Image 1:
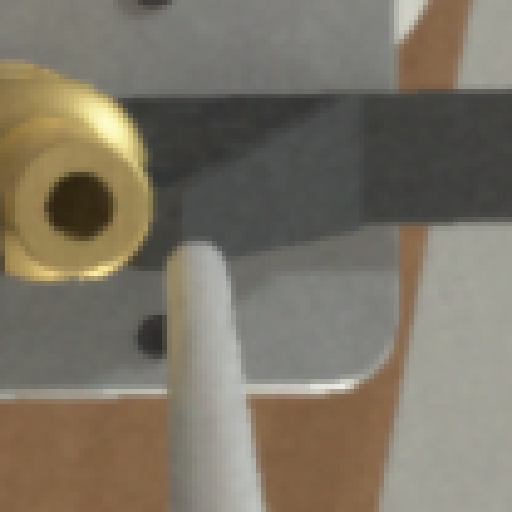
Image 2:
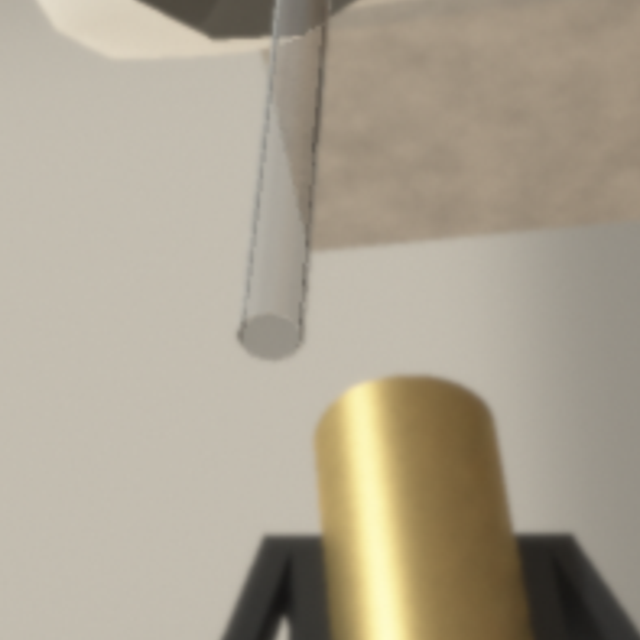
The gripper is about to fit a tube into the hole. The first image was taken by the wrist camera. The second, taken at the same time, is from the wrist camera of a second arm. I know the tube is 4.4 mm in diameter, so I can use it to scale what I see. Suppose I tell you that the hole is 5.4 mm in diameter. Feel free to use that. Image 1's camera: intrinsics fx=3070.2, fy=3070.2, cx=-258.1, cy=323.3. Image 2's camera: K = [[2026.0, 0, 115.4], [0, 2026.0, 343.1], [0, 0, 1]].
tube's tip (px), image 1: (196, 272)
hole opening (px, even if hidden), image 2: (403, 432)
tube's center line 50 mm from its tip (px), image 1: (205, 394)

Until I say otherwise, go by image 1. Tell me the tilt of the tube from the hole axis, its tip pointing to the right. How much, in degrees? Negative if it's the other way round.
7

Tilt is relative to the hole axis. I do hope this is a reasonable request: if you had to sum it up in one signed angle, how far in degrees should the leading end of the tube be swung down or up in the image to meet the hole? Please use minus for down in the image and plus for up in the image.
-3°

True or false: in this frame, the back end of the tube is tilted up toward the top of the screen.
False
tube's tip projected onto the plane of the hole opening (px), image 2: (280, 477)

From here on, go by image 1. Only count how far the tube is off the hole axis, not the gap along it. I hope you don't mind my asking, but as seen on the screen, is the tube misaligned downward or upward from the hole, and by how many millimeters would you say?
Downward, 3.9 mm

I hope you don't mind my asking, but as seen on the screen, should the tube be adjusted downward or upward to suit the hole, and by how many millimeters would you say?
Upward, 3.9 mm
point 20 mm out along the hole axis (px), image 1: (105, 227)
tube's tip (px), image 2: (270, 337)
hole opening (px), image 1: (80, 206)
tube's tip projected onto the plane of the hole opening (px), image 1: (175, 257)
